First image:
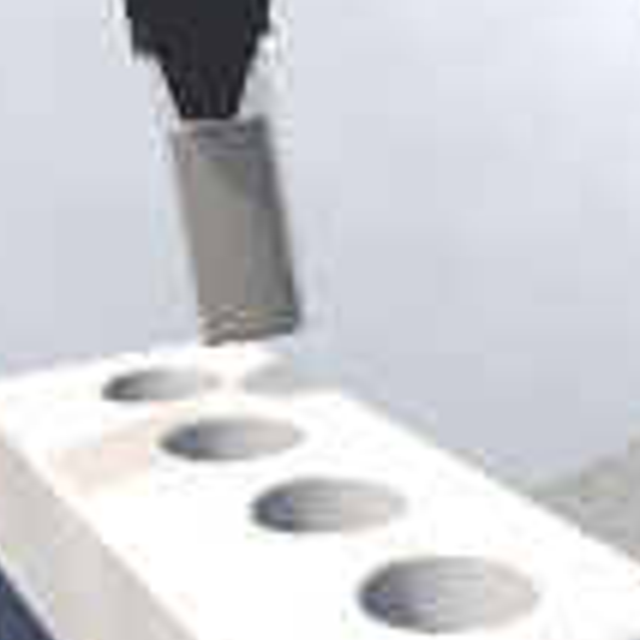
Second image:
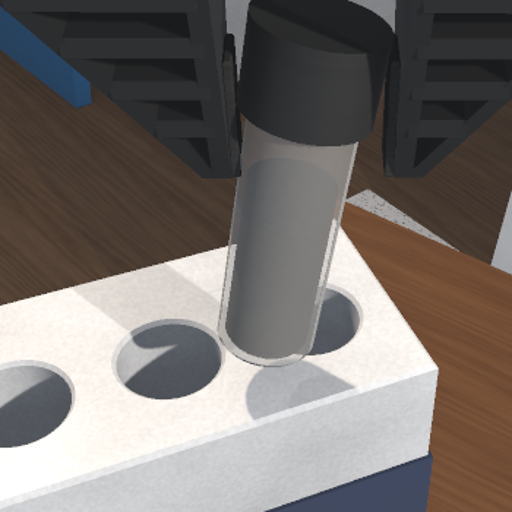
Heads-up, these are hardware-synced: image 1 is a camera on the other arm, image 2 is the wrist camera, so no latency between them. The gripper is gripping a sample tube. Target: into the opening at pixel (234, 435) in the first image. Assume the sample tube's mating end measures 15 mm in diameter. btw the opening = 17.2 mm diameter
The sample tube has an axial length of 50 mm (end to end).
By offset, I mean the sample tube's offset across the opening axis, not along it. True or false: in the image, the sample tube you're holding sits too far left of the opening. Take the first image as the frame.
False
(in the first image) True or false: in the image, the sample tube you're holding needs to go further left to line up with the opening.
True
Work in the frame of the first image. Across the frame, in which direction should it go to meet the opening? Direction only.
left
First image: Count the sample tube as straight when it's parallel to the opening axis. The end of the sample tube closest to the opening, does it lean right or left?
It leans right.
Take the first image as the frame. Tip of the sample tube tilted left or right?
Right
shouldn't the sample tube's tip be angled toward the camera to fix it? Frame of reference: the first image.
no
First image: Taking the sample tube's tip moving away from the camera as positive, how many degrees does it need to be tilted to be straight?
10°
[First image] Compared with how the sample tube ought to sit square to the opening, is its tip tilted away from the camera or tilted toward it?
Toward it
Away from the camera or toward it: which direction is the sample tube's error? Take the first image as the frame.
Away from the camera.
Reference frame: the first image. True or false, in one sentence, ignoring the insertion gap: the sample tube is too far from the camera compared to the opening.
True, it is too far from the camera.
